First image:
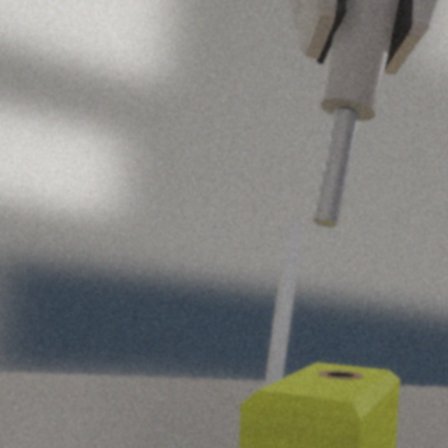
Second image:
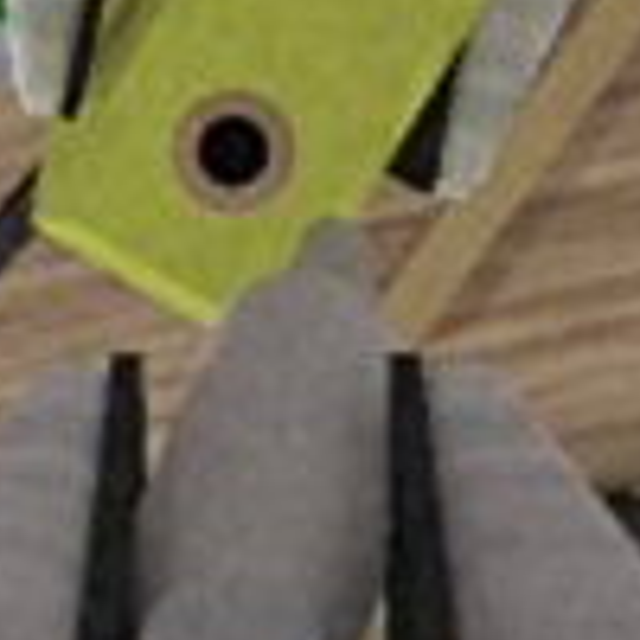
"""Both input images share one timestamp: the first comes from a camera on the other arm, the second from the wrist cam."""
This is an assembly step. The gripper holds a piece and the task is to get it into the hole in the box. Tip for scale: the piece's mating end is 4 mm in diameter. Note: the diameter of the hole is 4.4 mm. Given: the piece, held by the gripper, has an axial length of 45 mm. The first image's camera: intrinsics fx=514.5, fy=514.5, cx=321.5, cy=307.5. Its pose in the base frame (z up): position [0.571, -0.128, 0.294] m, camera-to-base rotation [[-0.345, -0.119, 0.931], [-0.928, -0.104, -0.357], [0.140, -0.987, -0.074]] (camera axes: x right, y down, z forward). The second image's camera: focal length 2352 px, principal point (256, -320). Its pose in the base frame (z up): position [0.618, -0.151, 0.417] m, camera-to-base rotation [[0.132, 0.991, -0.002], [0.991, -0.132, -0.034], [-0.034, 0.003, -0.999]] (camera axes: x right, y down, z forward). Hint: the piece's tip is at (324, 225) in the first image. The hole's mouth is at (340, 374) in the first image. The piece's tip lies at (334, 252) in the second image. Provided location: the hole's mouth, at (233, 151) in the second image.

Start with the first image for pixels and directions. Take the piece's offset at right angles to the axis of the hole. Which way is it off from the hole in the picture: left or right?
Left
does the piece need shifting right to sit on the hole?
yes
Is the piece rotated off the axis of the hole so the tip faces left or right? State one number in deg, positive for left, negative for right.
9
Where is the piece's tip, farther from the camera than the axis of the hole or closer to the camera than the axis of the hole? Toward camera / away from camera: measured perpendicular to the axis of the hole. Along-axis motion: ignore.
closer
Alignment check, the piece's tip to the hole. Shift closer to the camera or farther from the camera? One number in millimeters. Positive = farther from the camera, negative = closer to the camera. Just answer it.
1.3
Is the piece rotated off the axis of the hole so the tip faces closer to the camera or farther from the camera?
closer
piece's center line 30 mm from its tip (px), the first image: (363, 32)
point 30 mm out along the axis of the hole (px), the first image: (350, 185)
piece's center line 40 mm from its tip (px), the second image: (247, 597)
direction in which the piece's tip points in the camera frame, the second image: [0.10, -0.04, 0.99]
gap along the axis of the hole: 23.4 mm
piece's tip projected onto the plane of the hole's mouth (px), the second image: (299, 144)
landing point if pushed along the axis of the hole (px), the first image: (317, 375)
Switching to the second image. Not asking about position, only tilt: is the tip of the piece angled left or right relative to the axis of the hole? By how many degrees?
right, 9°
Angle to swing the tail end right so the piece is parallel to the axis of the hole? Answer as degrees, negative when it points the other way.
9
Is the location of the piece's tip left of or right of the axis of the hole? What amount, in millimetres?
right, 4.0 mm
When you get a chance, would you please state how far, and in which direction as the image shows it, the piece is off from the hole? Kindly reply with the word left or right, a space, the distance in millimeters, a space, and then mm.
right 4.0 mm
